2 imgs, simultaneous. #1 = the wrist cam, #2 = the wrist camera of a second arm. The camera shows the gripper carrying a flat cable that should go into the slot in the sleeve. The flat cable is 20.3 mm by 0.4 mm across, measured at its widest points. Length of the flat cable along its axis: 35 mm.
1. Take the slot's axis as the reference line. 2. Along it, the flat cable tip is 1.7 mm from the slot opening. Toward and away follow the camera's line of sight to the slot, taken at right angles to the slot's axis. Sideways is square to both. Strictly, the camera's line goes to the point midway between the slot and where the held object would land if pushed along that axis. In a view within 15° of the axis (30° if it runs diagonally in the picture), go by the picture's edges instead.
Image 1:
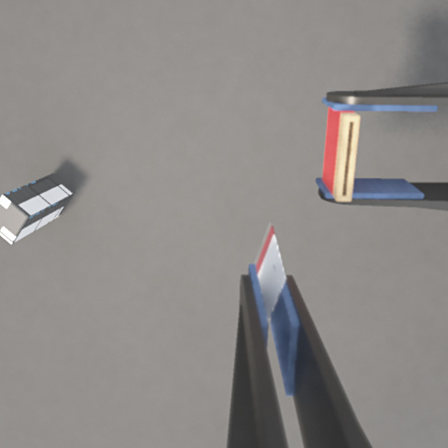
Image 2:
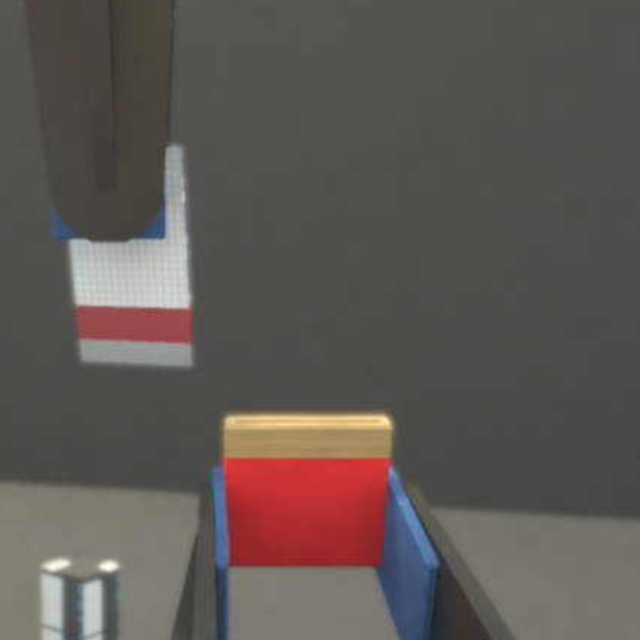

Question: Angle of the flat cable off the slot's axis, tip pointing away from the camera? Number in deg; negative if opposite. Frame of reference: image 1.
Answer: -3
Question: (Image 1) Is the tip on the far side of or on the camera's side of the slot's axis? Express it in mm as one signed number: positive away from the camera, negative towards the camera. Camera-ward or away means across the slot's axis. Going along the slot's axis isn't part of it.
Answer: 13.7
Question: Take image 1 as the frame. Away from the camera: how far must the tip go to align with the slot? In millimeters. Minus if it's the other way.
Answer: -13.7
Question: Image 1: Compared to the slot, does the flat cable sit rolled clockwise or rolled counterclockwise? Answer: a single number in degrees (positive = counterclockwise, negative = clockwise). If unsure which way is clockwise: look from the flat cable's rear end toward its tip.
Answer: -17
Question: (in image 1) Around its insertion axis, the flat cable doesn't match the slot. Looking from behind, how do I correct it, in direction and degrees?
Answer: Counter-clockwise by 17°
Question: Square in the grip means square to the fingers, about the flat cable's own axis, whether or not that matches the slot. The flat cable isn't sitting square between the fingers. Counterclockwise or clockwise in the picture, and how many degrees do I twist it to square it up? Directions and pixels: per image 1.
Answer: Counterclockwise, 17°
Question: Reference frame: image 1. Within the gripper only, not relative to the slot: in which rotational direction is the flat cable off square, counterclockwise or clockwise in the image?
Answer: Clockwise
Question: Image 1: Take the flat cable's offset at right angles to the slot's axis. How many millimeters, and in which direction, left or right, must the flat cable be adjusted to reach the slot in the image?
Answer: 33.0 mm, right
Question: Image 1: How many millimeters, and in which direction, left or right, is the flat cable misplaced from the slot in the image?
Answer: 33.0 mm, left
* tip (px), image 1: (259, 250)
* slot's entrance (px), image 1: (348, 160)
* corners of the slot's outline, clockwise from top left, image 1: (350, 121), (354, 121), (346, 196), (342, 196)
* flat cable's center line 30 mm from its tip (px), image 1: (268, 303)
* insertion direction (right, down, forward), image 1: [0.03, -0.36, 0.93]
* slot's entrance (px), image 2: (307, 420)
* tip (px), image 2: (136, 363)
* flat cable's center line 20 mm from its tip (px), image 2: (127, 246)
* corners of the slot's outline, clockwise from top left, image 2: (236, 419), (378, 419), (379, 422), (236, 422)
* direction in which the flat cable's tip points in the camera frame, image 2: [0.04, 0.93, 0.37]
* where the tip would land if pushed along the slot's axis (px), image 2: (136, 372)
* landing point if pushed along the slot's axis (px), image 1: (258, 248)
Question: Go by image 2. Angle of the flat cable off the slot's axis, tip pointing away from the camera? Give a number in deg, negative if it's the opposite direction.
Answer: 1
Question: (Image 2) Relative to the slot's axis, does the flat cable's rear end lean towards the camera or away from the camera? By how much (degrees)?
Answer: towards, 1°
